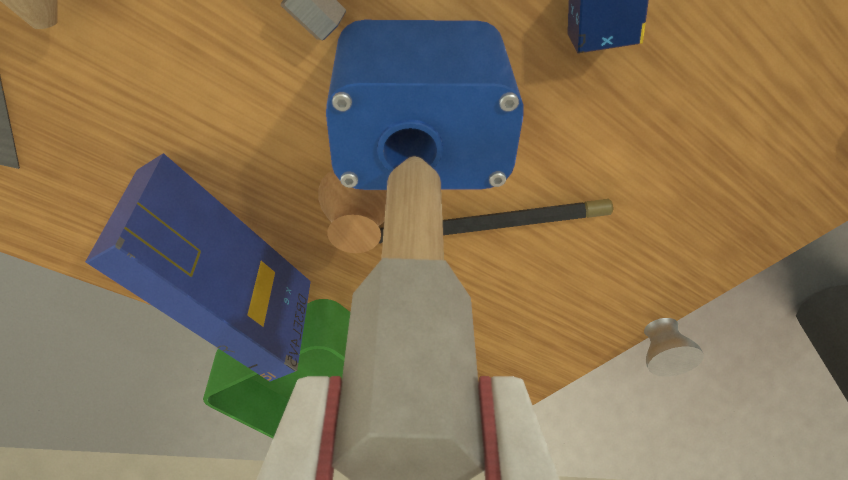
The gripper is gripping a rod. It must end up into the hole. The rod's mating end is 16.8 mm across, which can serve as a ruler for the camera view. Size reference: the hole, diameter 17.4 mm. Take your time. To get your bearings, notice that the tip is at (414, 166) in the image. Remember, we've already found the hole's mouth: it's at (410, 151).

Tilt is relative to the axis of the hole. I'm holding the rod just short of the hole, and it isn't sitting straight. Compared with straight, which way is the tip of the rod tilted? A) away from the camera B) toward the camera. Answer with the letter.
A

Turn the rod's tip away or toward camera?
toward

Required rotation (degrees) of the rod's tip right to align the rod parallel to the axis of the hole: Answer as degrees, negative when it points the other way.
-2

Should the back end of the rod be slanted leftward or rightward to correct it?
It should be slanted rightward.

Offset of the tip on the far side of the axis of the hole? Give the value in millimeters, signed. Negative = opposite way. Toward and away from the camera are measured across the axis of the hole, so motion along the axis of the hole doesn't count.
4.9

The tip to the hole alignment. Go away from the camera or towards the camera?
Towards
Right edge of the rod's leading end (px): (425, 165)
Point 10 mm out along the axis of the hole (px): (410, 169)
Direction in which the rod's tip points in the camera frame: [0.00, -0.68, 0.74]
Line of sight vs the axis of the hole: 35°
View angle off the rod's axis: 35°
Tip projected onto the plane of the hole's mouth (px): (414, 163)
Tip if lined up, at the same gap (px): (410, 153)
